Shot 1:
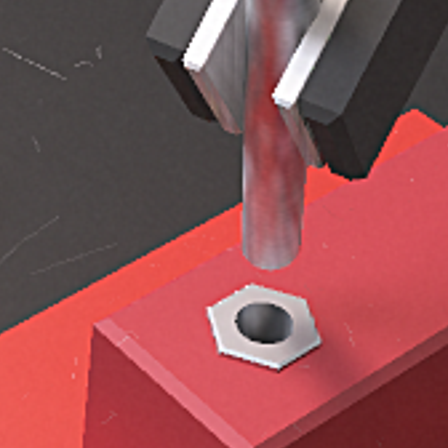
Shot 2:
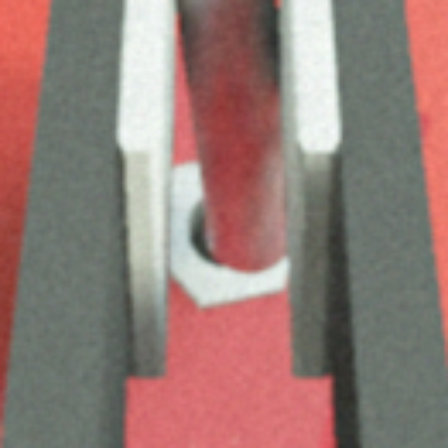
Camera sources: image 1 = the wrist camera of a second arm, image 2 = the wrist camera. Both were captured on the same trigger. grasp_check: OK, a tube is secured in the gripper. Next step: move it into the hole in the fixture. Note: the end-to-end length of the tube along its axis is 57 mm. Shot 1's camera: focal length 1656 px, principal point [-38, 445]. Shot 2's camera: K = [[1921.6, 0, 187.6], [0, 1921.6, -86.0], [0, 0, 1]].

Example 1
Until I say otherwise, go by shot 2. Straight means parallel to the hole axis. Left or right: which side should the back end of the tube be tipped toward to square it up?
Right
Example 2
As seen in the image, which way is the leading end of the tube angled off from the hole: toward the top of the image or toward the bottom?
bottom
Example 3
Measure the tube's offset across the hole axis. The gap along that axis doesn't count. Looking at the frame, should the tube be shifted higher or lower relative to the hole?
Higher
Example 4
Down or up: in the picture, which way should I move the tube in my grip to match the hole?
up
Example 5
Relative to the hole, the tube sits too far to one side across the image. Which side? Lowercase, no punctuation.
right
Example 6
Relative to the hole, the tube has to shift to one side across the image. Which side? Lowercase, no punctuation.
left
